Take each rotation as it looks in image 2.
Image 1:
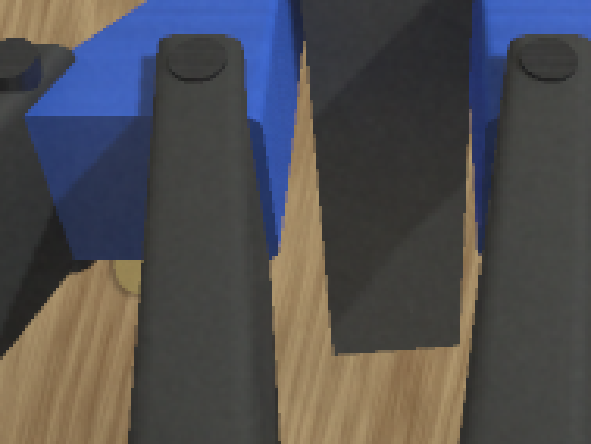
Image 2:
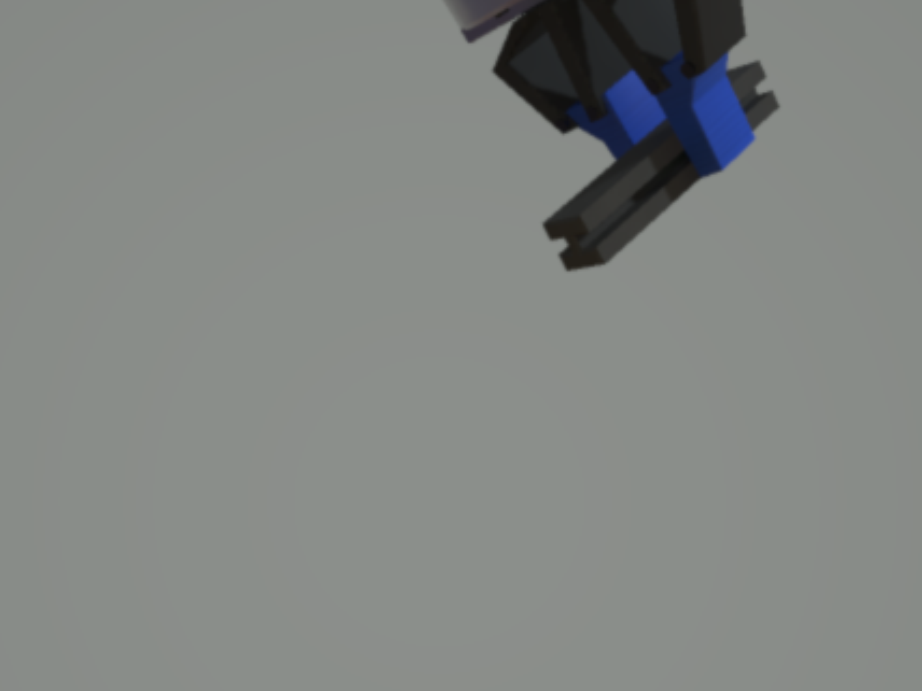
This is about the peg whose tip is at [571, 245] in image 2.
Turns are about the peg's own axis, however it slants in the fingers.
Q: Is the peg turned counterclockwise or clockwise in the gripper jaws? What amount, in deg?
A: clockwise, 5°
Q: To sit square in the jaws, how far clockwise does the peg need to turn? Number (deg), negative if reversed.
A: -5
